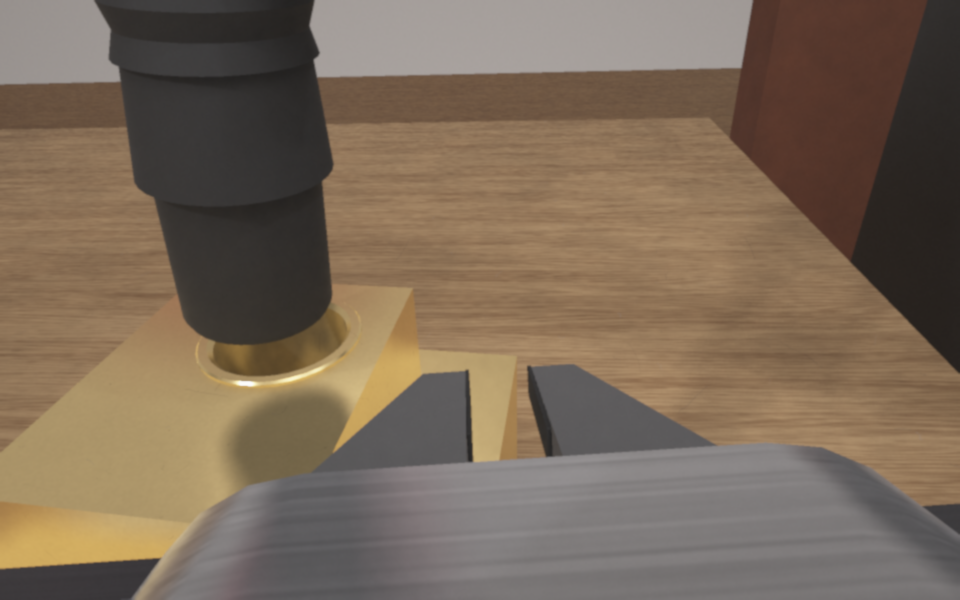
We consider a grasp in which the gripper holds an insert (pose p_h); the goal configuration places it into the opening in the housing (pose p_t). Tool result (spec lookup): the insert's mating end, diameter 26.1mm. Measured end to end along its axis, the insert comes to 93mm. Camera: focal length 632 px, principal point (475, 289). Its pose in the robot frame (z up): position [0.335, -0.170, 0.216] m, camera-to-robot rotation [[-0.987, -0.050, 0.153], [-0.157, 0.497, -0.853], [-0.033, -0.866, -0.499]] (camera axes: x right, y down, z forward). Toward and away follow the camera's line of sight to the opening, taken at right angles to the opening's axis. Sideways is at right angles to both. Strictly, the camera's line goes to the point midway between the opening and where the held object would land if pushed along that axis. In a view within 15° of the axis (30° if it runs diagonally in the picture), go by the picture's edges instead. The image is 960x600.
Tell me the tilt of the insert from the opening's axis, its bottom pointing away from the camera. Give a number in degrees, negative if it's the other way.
3

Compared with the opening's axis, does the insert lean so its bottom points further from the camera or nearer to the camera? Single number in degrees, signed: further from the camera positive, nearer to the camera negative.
3

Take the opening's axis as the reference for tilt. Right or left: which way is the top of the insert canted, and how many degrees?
Right, 3 degrees

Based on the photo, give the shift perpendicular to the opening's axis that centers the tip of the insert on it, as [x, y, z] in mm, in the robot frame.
[3.5, -10.5, 0.0]

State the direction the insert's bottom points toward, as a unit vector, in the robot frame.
[0.08, -0.02, -1.00]

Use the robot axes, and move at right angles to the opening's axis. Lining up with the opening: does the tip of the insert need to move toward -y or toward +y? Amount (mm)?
10.5 mm -y

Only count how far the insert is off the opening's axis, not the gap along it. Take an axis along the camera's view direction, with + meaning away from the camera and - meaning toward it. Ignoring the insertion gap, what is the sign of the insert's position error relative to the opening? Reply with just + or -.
-

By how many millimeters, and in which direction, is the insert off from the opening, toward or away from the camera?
10.8 mm toward the camera

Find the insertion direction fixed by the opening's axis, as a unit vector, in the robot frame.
[0.00, 0.00, -1.00]

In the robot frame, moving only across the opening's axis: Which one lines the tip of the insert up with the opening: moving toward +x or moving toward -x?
+x
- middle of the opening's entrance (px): (280, 333)
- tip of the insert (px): (260, 304)
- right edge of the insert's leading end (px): (328, 293)
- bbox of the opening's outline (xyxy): [212, 299, 346, 373]
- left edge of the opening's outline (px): (211, 349)
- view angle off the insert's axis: 58°
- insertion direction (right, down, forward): [0.03, 0.87, 0.50]
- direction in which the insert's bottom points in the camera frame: [-0.04, 0.85, 0.53]
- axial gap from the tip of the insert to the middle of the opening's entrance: 13.6 mm
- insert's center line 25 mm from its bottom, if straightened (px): (229, 174)
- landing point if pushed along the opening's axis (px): (274, 364)
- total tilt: 5°
